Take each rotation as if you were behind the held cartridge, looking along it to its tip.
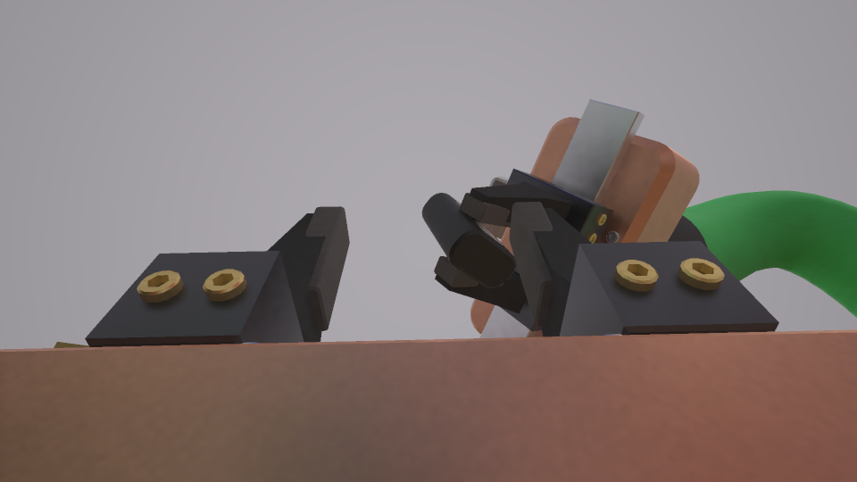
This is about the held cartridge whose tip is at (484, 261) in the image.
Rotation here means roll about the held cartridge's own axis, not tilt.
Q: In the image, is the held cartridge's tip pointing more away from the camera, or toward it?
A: Toward
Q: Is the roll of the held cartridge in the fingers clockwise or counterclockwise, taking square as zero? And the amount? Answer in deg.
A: Counterclockwise, 18 degrees
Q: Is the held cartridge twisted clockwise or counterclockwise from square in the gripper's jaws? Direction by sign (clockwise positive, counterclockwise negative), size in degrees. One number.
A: -18
